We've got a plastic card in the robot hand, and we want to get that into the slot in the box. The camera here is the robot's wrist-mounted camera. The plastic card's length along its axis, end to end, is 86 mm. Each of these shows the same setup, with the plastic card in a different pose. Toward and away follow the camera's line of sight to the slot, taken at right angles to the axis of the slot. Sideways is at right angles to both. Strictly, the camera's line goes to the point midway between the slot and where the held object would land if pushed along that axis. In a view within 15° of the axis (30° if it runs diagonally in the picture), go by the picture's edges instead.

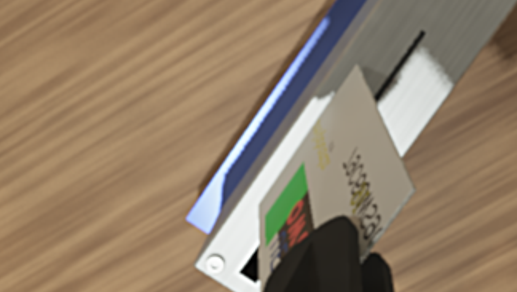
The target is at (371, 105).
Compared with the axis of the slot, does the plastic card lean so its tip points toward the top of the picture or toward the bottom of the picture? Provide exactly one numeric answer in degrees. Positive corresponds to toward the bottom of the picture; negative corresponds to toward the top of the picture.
-7
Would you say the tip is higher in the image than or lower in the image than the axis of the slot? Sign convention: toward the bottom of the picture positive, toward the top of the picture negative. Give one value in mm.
9.3
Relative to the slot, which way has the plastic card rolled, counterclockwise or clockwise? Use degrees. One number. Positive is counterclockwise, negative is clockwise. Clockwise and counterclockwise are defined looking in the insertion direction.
1
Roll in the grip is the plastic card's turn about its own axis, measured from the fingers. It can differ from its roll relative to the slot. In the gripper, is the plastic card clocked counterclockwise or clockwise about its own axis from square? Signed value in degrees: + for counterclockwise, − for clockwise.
16
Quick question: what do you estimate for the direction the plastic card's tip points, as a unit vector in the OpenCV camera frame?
[-0.12, -0.33, 0.94]

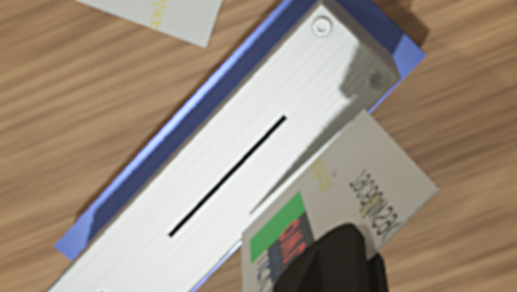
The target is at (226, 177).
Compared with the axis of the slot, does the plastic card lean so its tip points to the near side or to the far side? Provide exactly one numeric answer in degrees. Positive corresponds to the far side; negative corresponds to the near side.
4
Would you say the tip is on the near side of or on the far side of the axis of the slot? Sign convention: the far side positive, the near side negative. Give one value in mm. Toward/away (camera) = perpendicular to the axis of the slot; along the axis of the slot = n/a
-12.0
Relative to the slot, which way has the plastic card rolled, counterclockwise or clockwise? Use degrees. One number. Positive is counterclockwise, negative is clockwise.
-2
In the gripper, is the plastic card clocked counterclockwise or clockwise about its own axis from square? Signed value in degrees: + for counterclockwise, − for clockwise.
5
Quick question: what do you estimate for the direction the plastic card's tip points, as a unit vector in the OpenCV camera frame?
[-0.15, -0.18, 0.97]

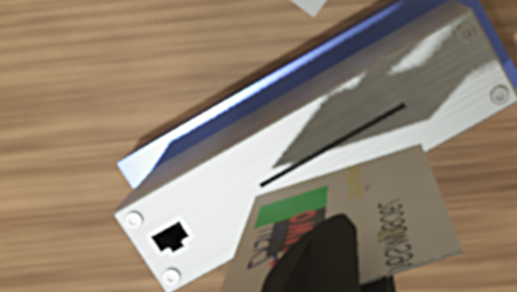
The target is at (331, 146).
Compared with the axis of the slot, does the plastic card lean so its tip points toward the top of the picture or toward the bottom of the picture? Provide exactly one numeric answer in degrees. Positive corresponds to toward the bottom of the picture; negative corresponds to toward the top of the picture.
0
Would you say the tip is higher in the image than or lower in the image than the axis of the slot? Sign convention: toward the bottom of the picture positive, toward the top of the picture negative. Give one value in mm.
3.7
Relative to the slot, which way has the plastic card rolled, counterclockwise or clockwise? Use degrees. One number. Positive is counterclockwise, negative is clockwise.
-12
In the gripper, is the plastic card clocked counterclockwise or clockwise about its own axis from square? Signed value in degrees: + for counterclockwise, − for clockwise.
-21
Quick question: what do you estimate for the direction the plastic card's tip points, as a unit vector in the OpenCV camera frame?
[0.00, -0.20, 0.98]

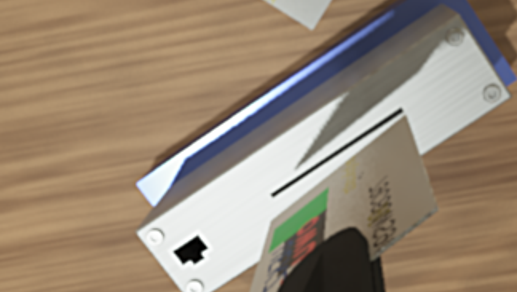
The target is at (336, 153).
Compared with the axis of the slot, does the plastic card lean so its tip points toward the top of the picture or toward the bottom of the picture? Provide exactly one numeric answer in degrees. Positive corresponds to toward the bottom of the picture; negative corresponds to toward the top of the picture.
0
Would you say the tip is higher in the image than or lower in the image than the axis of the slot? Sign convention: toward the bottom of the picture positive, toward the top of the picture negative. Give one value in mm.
-2.9
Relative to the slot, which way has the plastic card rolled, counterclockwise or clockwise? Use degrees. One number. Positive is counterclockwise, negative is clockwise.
5
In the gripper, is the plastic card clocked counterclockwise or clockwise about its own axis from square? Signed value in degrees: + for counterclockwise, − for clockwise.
0
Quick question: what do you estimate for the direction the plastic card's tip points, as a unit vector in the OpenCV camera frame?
[0.00, -0.21, 0.98]

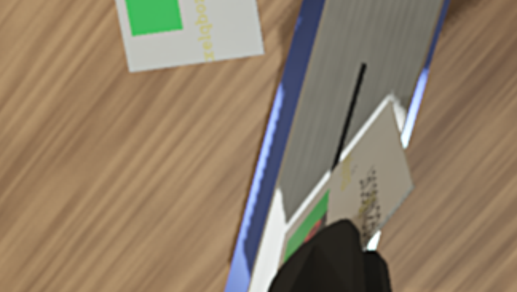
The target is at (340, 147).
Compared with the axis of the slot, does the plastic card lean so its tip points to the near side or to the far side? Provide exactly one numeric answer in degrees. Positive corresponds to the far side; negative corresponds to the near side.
0
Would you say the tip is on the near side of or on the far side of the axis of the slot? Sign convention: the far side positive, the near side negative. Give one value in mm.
5.5
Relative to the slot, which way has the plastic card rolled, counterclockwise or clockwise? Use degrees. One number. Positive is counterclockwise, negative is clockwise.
-21
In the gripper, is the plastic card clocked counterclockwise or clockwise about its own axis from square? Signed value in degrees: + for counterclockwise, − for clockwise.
14
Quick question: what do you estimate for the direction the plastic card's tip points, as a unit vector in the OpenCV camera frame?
[0.00, -0.21, 0.98]

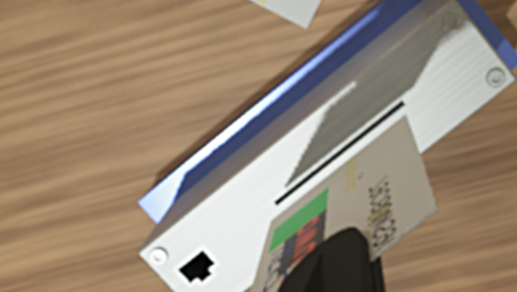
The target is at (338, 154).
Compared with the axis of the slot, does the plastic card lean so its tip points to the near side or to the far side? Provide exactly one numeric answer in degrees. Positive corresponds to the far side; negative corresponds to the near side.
0
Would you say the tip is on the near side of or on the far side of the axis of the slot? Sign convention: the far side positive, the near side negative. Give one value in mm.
0.0
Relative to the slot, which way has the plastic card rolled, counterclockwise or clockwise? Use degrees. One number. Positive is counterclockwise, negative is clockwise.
0
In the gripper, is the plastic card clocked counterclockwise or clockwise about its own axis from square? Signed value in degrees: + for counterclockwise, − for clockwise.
0
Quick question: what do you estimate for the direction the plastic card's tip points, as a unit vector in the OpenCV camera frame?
[0.00, -0.21, 0.98]
